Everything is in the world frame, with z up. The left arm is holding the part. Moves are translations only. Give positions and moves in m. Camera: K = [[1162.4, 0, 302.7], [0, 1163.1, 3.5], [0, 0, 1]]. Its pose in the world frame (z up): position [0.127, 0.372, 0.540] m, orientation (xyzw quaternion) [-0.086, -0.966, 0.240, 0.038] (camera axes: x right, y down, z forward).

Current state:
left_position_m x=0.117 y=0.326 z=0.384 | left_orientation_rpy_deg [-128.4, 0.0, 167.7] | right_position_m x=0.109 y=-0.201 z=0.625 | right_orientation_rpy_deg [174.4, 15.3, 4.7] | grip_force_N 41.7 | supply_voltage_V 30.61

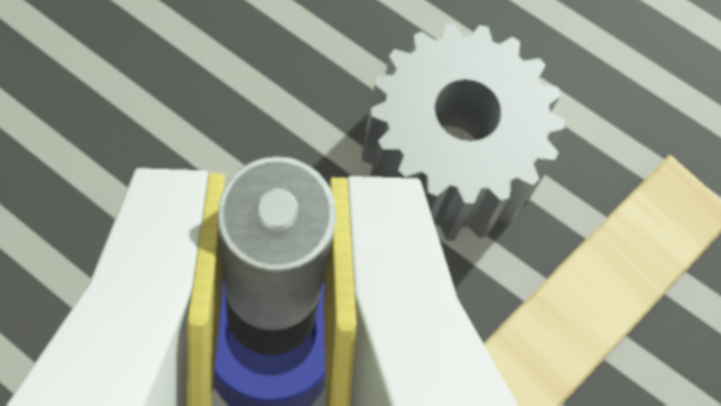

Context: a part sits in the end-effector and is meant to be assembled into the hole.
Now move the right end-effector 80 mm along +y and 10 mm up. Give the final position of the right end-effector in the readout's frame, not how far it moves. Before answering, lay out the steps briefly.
Now at x=0.109 y=-0.201 z=0.625
Move by x=0.000 y=0.080 z=0.010
x: 0.109 + 0.000 = 0.109
y: -0.201 + 0.080 = -0.121
z: 0.625 + 0.010 = 0.635
Answer: x=0.109 y=-0.121 z=0.635
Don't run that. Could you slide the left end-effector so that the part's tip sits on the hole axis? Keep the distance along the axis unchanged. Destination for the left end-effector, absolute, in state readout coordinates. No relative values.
x=0.117 y=0.326 z=0.384
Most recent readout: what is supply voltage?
30.61 V
